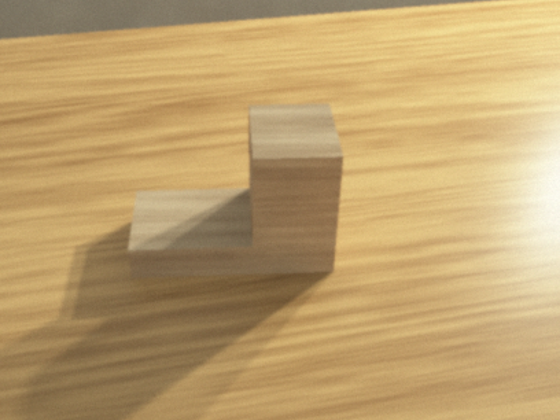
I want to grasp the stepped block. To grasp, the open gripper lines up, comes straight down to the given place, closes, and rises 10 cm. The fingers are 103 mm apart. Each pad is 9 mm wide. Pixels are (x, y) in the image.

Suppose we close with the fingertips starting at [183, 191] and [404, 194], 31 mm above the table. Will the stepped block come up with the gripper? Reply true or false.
true
